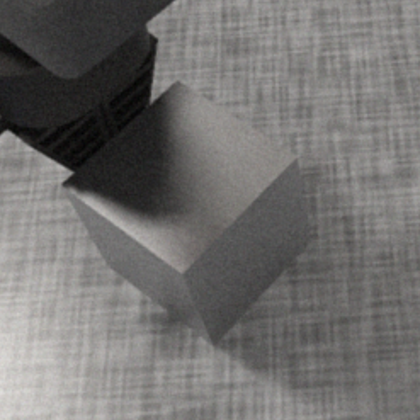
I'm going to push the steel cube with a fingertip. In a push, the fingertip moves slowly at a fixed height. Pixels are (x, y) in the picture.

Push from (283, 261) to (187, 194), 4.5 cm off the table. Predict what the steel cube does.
It slides along with almost no turn.

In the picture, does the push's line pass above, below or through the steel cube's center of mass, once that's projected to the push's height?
Through it

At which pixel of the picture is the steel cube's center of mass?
(195, 215)
